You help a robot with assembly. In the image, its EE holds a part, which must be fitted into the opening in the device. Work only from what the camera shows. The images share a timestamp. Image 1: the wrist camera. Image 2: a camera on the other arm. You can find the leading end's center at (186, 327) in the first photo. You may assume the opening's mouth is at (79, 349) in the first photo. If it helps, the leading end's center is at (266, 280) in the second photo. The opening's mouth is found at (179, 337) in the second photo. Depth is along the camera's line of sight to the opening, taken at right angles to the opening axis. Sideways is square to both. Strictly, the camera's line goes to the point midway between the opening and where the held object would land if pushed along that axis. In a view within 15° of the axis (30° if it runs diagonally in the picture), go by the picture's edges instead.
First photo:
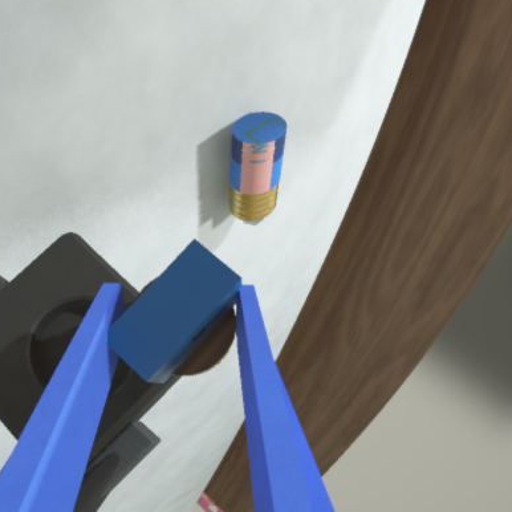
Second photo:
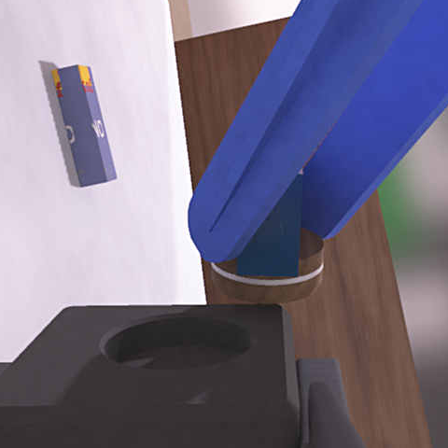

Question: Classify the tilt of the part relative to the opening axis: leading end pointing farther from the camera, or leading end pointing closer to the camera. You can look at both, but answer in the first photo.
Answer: Farther
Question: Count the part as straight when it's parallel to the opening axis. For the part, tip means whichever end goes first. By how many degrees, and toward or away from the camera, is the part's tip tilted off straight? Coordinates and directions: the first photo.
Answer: 4 degrees, away from the camera.
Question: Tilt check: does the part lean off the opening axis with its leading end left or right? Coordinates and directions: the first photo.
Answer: Right
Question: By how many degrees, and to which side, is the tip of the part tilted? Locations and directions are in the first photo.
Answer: 7° to the right
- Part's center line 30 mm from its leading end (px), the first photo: (173, 312)
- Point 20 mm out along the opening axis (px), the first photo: (62, 334)
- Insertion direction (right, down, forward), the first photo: [0.00, 0.54, 0.84]
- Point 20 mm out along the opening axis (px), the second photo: (176, 255)
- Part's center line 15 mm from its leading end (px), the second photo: (268, 229)
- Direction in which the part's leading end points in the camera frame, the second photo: [-0.04, 0.94, 0.33]
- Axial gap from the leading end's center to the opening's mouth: 5.6 mm
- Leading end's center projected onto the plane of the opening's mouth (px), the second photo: (266, 300)
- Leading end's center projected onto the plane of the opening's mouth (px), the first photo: (187, 331)
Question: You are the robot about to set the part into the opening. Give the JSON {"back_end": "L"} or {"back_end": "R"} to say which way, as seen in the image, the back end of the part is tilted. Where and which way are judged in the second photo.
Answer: {"back_end": "R"}
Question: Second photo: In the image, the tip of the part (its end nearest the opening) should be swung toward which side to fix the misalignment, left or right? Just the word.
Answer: right
